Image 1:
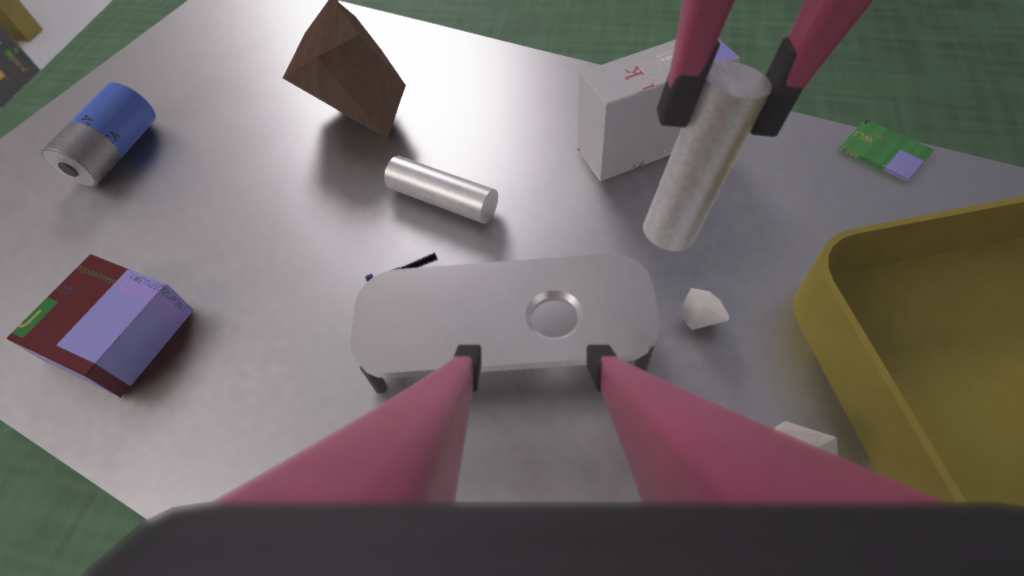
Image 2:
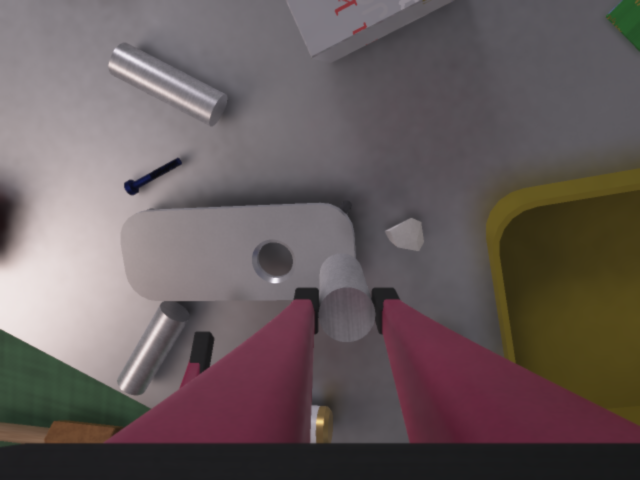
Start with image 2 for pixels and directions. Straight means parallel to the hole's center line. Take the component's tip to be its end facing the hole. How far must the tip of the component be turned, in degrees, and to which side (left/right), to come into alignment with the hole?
10 degrees, right
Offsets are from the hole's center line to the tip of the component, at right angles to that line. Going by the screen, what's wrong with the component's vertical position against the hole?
It's high
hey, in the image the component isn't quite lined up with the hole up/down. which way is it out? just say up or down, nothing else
up
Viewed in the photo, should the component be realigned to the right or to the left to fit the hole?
Left
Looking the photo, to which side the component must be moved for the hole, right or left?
Left
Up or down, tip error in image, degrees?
Down 6°
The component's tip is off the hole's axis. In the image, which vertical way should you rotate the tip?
Up
